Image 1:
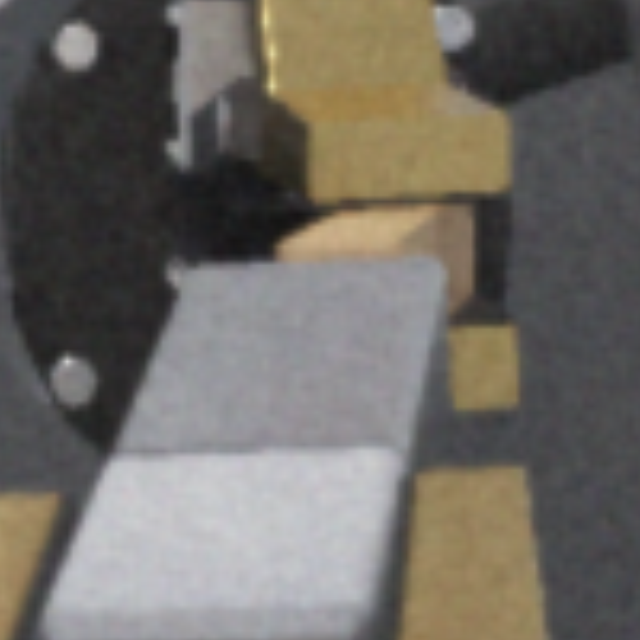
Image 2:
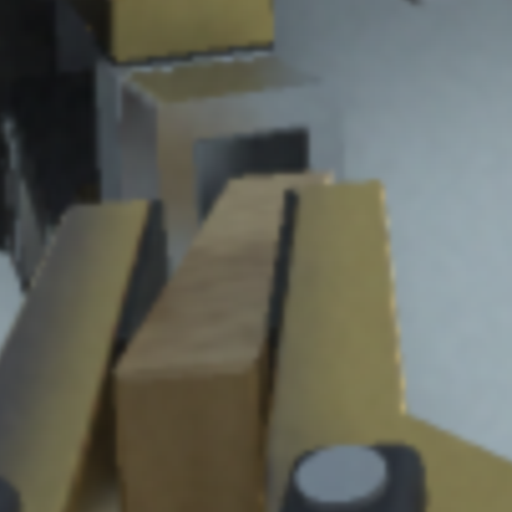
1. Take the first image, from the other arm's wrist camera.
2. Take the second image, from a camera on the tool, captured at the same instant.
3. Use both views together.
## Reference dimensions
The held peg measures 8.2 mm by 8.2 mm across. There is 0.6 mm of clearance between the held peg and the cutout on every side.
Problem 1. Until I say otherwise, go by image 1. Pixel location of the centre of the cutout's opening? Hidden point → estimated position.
(321, 394)
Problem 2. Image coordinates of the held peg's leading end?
(339, 308)
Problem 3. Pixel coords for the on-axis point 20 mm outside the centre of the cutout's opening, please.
(358, 263)
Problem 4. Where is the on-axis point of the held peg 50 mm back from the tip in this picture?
(417, 247)
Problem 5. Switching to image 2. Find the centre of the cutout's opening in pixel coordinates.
(254, 197)
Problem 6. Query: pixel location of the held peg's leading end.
(285, 229)
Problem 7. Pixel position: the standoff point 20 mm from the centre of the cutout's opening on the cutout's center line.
(304, 238)
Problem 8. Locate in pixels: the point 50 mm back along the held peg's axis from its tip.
(206, 409)
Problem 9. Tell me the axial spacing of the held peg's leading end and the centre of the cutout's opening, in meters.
0.0127 m
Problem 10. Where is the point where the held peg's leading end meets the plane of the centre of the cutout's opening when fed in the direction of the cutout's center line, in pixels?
(254, 203)
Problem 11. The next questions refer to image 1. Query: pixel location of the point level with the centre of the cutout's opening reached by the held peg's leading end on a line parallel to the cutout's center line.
(314, 394)
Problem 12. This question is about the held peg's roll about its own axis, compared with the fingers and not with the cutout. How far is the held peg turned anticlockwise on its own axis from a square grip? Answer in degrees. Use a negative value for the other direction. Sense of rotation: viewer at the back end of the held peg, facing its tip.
0
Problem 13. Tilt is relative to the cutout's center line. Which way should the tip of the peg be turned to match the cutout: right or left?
Right
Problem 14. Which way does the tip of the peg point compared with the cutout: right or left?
Left
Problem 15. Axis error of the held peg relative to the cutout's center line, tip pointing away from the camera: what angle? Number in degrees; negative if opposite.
-17
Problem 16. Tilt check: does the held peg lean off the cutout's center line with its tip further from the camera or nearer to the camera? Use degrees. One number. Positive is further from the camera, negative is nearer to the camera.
-17
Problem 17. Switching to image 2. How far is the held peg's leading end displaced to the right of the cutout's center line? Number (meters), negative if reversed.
0.0000
